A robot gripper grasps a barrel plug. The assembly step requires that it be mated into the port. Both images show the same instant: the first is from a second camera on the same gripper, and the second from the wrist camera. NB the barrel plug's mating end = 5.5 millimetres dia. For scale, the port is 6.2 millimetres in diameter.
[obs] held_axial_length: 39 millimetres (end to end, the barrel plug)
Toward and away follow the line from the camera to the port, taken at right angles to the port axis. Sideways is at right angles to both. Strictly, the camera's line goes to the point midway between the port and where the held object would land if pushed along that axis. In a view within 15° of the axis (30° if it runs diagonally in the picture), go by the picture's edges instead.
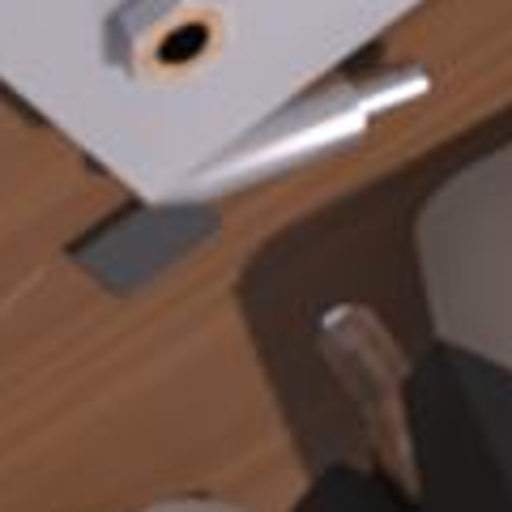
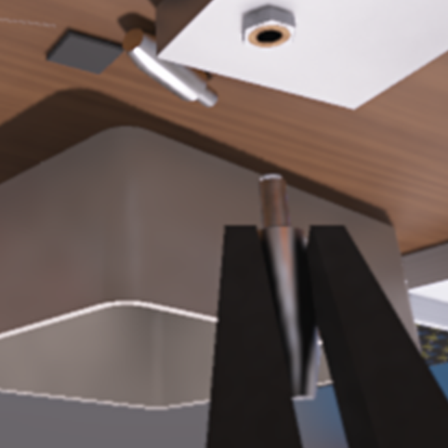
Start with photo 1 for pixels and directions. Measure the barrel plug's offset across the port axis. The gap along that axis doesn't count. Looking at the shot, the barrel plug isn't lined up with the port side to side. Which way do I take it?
Right
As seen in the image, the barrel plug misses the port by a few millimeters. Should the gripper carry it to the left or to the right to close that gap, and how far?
To the right, 1.8 mm
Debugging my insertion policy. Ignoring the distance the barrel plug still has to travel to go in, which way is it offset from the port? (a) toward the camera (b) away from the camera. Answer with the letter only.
b
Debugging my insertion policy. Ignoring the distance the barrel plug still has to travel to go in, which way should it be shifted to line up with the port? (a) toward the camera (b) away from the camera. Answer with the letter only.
a
